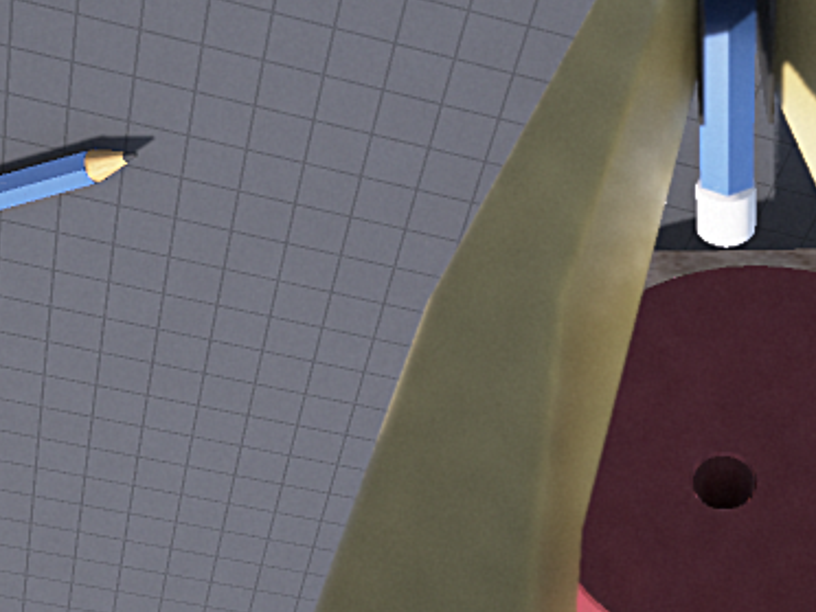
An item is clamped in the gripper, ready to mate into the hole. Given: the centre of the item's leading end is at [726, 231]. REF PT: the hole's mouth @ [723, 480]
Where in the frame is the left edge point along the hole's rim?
[692, 479]

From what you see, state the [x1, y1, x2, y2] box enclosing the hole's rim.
[693, 454, 754, 507]

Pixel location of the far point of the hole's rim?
[723, 454]

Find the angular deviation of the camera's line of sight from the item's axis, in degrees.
50 degrees

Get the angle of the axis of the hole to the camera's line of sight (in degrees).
36 degrees

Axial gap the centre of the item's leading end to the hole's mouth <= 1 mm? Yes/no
no

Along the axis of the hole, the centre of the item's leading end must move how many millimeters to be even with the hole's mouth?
52.3 mm

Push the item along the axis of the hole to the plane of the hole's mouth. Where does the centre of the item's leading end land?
[723, 461]

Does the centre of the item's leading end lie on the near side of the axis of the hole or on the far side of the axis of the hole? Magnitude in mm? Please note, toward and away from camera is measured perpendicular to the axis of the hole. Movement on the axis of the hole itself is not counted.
far side, 3.6 mm

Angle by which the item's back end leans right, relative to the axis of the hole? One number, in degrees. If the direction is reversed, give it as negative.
0

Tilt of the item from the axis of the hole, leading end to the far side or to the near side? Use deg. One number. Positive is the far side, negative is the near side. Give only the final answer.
-4

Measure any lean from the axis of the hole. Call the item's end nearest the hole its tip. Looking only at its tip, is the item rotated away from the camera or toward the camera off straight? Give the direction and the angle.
Toward the camera, 4°
